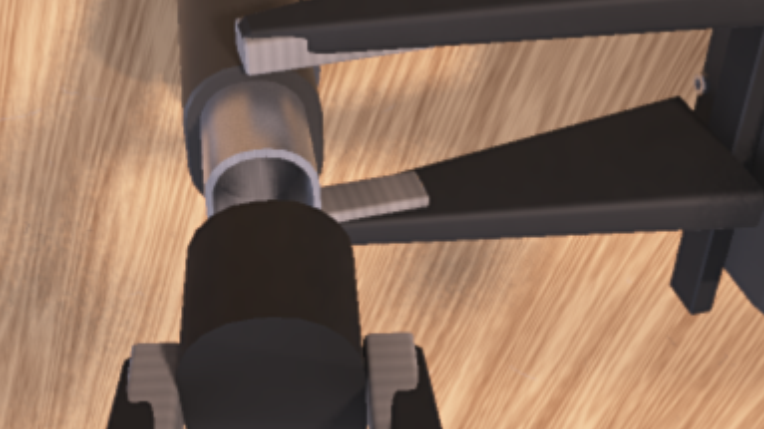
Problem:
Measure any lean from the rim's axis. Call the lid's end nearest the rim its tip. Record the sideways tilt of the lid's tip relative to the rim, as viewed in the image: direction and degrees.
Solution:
Right, 5°

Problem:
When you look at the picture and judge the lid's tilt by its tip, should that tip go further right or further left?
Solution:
The tip should go further left.

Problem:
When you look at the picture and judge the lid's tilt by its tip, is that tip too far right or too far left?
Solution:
The tip is too far right.

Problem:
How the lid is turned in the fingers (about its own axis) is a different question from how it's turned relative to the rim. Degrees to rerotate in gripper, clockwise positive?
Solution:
+2°

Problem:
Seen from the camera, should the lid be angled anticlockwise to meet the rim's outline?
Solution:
No

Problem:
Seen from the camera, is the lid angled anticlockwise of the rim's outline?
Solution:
Yes

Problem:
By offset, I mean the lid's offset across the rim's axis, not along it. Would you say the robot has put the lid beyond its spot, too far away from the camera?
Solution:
No
